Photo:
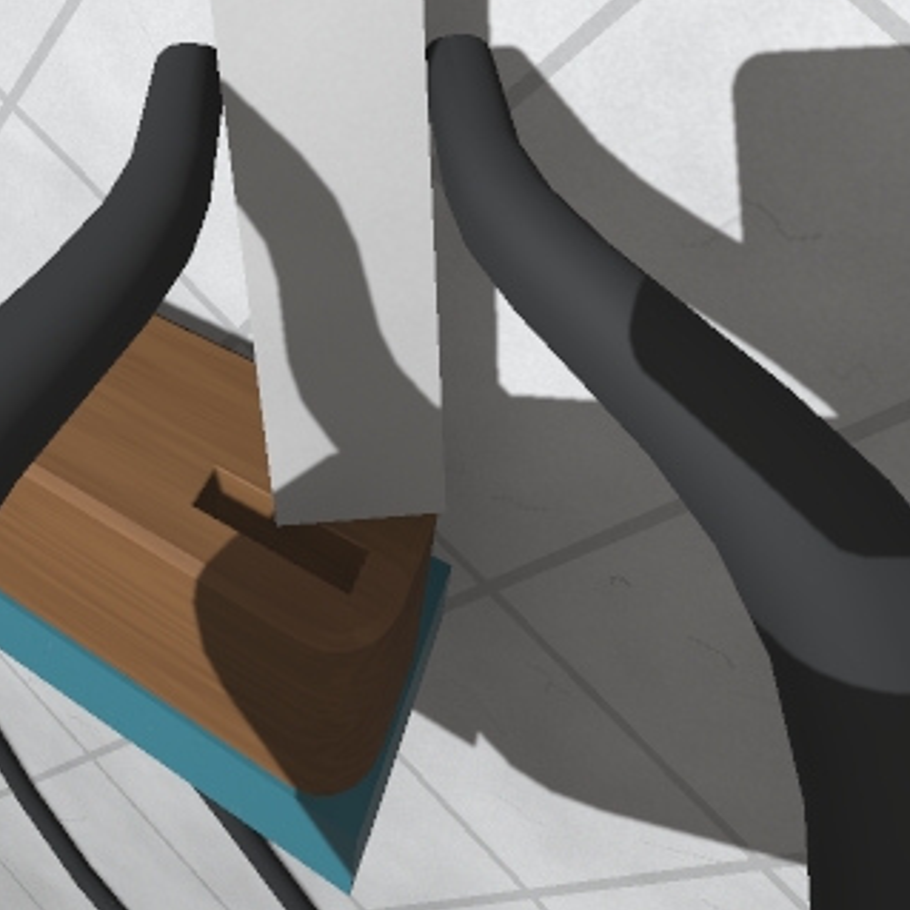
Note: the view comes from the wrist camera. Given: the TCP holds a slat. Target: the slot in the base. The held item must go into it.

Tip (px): (360, 502)
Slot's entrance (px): (278, 526)
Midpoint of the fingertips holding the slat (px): (324, 67)
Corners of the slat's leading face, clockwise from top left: (277, 492), (441, 479), (446, 513), (276, 527)
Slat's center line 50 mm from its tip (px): (334, 199)
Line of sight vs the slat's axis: 37°
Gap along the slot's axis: 2 mm
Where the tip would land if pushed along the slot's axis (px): (359, 510)

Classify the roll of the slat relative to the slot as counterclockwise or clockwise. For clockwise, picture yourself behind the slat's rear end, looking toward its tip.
Counterclockwise

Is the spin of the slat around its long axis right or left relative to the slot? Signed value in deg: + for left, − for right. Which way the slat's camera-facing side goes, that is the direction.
-27

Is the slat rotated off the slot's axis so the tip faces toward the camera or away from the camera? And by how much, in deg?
Toward, 4°

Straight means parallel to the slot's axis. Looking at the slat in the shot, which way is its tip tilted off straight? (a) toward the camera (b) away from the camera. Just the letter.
a

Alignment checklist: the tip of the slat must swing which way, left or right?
left

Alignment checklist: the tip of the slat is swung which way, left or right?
right

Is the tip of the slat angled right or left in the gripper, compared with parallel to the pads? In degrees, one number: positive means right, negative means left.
3

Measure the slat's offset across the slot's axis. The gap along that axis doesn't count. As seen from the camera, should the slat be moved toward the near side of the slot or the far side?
near
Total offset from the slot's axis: 11 mm
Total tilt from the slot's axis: 9°
